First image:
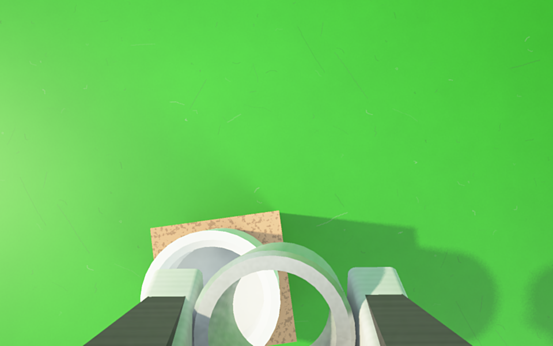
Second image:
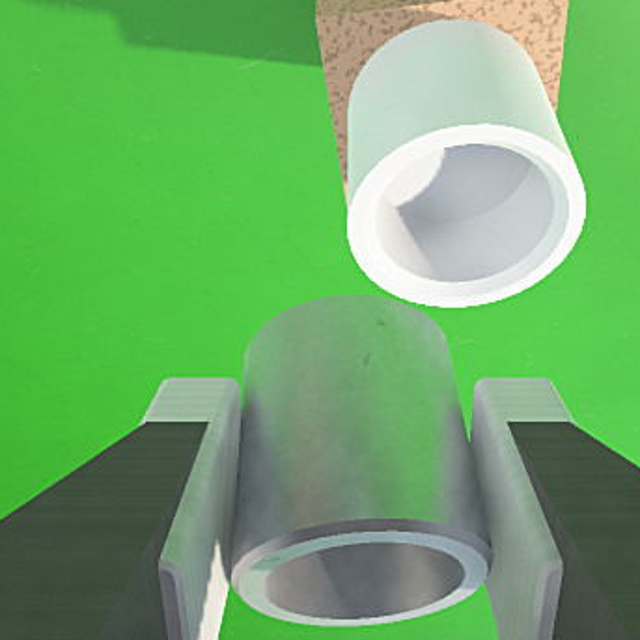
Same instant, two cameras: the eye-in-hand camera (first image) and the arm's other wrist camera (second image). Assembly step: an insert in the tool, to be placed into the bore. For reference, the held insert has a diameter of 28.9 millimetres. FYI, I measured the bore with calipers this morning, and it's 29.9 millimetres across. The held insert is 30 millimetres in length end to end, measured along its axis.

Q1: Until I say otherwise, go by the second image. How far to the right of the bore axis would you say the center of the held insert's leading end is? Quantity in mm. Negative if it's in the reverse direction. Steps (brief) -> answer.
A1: Leading end at (347,365), bore at (464,227)
Gap along the axis ≈ 26.5 mm
Pushed straight in, it lands at (347,240)
Its miss has a component of 117.6 px to the left
Scale that way ≈ 5.98 px/mm
Offset = 117.6 / 5.98 = 19.7 mm
=> -19.7
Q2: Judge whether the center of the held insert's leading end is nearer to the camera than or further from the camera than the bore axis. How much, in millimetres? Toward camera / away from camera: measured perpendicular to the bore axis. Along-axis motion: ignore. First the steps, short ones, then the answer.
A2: Leading end at (347,365), bore at (464,227)
Gap along the axis ≈ 26.5 mm
Pushed straight in, it lands at (347,240)
Its miss has a component of 1.8 px further from the camera
Scale that way ≈ 4.5 px/mm
Offset = 1.8 / 4.5 = 0.4 mm
=> 0.4 mm further
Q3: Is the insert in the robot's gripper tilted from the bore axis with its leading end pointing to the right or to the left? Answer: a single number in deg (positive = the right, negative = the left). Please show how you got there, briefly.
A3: Leading end at (347,365)
30 mm back along its center line: (364,582)
If it were straight, that would be at (346,582)
The difference has a component of 17.4 px to the right
At about 9.05 px/mm, that's 17.4 / 9.05 = 1.9 mm
Its tail end leans asin(1.9 / 30) = 4° that way, so its leading end points to the left
=> -4
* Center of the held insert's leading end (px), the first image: (281,305)
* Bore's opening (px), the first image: (210,300)
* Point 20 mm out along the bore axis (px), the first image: (200,313)
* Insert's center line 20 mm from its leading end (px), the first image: (275,323)
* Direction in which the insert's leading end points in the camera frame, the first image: [0.06, 0.08, 1.00]
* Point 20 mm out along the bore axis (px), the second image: (481,317)
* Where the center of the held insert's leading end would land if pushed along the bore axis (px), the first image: (279,289)
